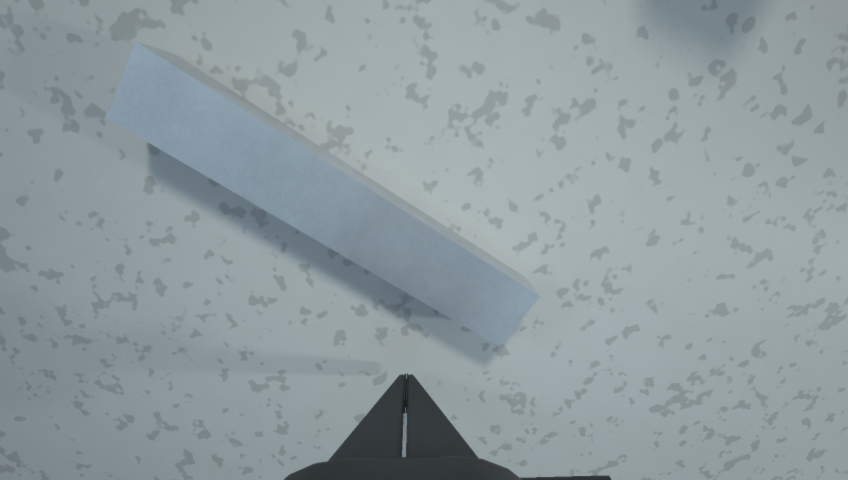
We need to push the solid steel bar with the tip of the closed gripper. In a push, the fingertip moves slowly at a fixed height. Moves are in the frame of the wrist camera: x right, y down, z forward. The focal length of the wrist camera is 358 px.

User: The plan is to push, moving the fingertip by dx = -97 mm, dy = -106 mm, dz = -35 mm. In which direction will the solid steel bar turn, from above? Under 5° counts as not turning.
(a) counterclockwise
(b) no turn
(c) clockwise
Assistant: b

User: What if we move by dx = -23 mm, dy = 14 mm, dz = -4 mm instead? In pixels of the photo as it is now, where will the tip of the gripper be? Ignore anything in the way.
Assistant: [351, 417]

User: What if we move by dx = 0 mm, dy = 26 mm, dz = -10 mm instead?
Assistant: [405, 453]

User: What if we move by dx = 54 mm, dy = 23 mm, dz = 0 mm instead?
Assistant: [530, 433]
